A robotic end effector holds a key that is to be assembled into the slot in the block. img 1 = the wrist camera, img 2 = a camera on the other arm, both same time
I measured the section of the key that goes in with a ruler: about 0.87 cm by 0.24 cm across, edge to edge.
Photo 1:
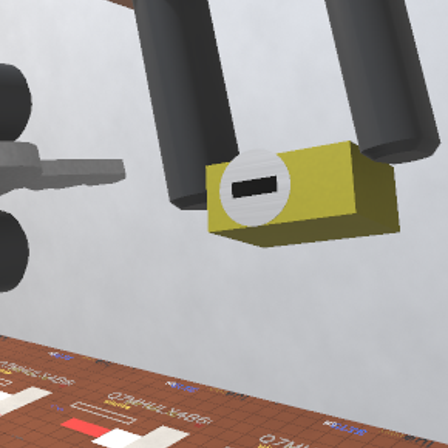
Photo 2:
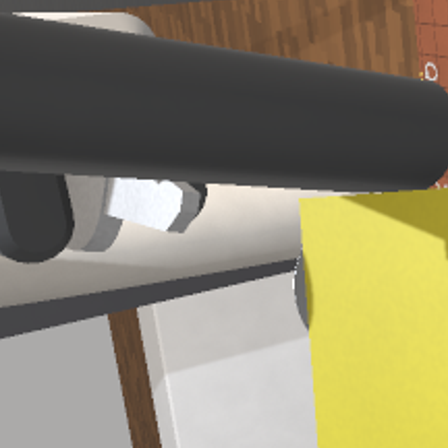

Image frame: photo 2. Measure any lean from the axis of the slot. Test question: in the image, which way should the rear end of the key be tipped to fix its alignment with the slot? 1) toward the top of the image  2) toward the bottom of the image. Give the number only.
2

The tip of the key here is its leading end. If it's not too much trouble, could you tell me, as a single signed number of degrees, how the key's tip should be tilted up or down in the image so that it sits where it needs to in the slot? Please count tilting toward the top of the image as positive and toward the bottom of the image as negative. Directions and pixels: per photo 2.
+9°

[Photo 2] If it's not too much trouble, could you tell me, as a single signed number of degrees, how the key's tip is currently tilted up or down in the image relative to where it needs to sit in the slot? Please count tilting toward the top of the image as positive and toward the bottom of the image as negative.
-9°

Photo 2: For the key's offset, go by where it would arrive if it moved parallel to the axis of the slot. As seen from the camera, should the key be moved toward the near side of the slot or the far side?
near

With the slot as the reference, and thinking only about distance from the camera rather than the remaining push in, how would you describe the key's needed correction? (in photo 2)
Closer to the camera

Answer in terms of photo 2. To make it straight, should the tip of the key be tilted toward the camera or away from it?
The tip should be tilted 11° away from the camera.

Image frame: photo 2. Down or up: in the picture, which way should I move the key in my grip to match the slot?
down

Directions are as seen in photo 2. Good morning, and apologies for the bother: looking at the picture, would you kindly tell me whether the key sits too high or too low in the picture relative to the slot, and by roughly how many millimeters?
Too high, by 11.0 mm

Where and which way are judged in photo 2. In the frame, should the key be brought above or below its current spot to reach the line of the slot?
Below
